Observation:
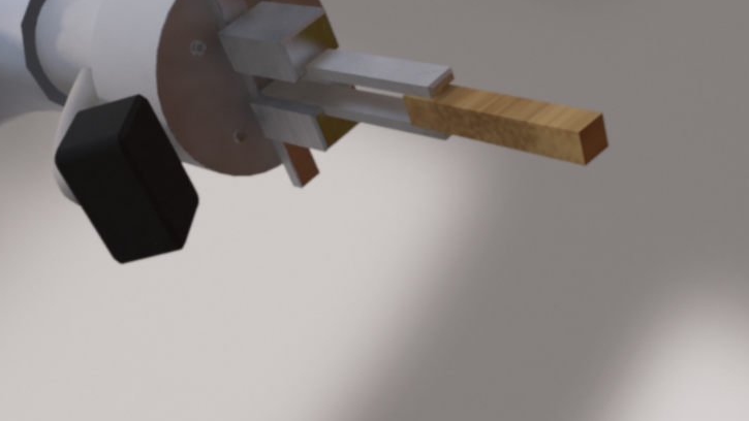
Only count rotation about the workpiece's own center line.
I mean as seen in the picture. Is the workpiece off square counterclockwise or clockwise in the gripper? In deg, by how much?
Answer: clockwise, 3.7°
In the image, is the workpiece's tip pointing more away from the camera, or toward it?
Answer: toward
